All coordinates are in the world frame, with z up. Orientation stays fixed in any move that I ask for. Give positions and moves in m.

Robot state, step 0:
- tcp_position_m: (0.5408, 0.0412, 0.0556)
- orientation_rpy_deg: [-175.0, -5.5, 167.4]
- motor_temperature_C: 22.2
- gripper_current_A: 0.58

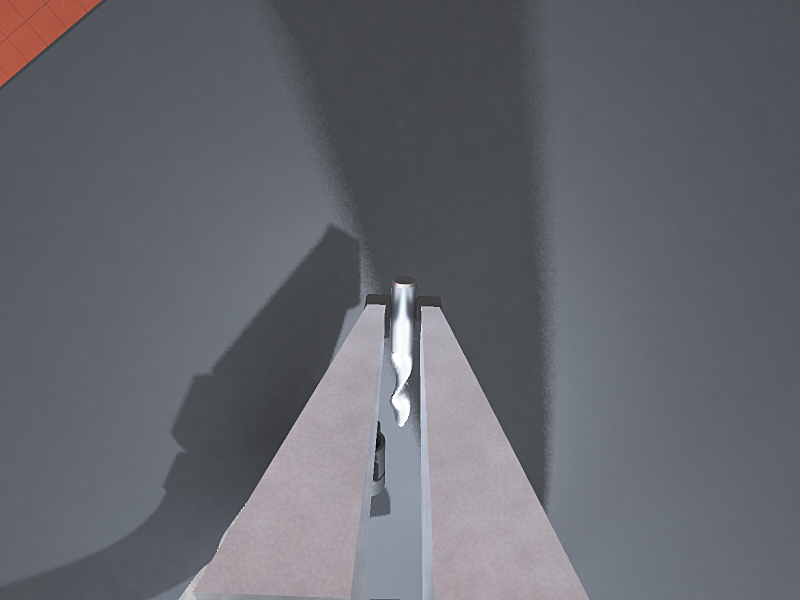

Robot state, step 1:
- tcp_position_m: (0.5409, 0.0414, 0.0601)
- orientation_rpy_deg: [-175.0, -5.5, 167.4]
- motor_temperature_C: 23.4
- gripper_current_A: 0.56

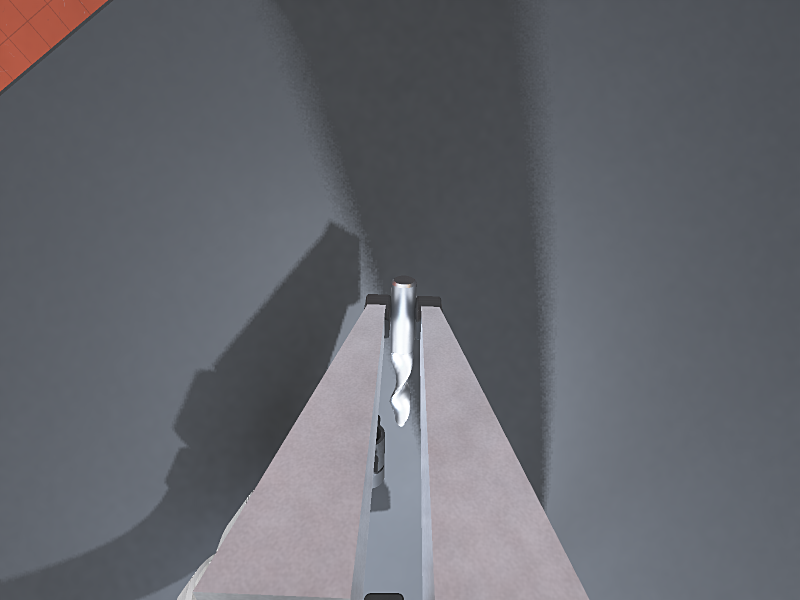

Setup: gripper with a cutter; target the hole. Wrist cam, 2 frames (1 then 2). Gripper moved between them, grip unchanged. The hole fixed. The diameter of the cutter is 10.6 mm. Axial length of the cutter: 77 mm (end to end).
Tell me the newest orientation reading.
[-175.0, -5.5, 167.4]
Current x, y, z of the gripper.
(0.5409, 0.0414, 0.0601)
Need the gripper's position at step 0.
(0.5408, 0.0412, 0.0556)
